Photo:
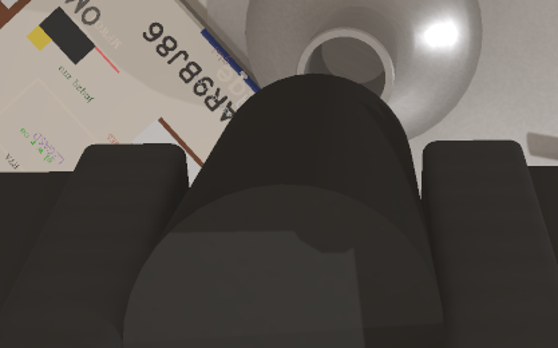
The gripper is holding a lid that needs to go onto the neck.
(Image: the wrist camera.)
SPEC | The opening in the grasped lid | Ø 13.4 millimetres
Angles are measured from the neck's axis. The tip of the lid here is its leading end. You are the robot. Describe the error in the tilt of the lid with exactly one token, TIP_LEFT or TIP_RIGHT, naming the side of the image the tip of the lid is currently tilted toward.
TIP_LEFT
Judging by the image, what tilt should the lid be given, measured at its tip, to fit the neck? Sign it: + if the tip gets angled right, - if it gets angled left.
4°
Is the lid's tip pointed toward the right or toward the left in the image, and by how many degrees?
Toward the left, 4°
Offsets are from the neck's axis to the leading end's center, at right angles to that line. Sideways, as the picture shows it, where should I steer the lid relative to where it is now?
Further left
